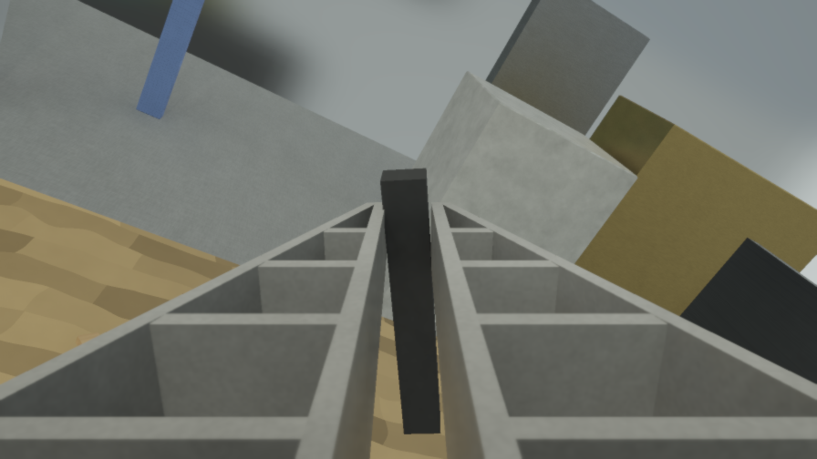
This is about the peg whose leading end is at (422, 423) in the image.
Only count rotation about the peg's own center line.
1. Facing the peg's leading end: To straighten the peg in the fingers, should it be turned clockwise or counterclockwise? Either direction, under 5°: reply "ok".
ok
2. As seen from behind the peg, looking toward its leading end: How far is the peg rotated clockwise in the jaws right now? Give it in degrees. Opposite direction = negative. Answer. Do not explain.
+2
